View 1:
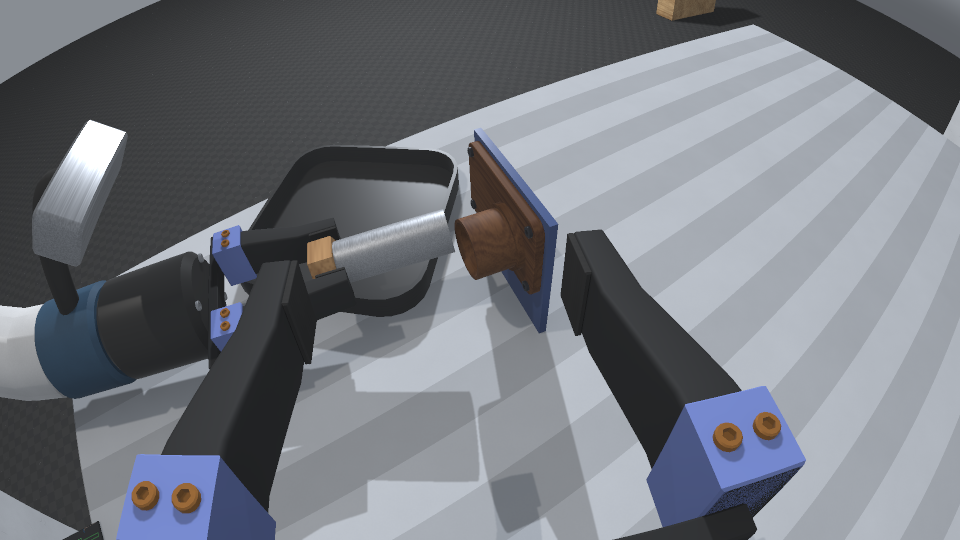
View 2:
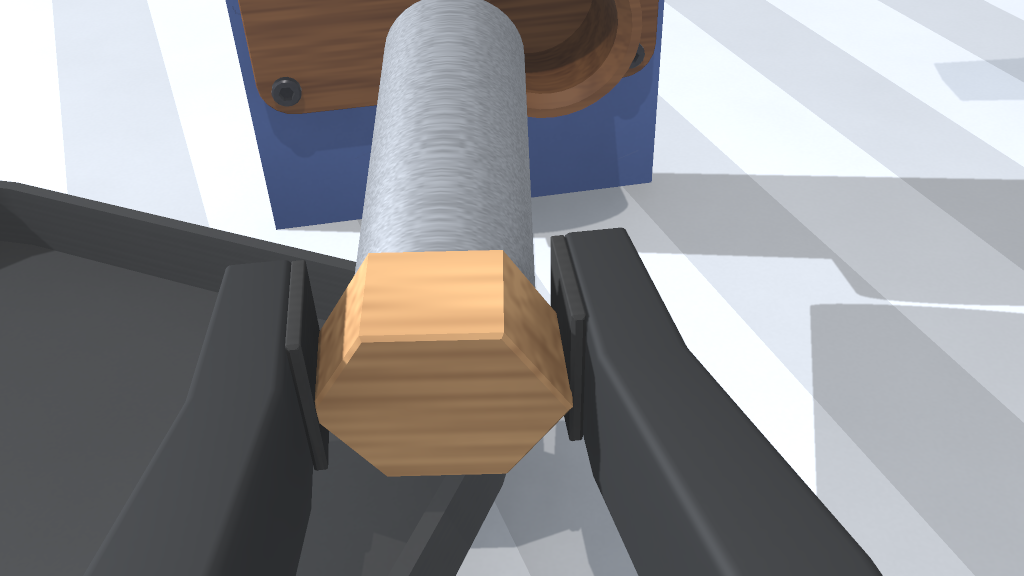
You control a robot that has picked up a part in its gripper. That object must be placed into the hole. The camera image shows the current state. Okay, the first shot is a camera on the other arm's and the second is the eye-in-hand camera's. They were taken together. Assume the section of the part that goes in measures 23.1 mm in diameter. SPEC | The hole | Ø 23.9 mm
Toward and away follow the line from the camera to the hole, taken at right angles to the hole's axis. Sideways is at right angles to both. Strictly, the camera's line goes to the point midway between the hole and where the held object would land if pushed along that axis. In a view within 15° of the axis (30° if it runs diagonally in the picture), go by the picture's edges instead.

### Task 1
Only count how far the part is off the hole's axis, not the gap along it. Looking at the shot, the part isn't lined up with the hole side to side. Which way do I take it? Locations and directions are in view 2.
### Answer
Right

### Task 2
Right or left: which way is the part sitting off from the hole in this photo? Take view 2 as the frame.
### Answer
left

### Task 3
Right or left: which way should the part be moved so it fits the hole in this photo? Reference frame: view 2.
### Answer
right

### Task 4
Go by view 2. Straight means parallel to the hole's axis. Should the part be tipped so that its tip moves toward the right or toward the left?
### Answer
Its tip should move toward the left.

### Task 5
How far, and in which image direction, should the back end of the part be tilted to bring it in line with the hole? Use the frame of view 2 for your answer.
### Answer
11.3° to the right

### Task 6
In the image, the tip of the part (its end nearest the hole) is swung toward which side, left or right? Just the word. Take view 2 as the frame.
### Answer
right

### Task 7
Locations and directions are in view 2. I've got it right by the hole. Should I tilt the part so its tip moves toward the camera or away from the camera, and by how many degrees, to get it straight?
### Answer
Tip away from the camera, 4.0°

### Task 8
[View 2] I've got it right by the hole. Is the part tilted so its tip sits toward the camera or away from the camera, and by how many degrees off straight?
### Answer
Tip toward the camera, 4.0°

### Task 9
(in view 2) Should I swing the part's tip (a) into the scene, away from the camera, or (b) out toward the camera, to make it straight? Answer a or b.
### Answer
a
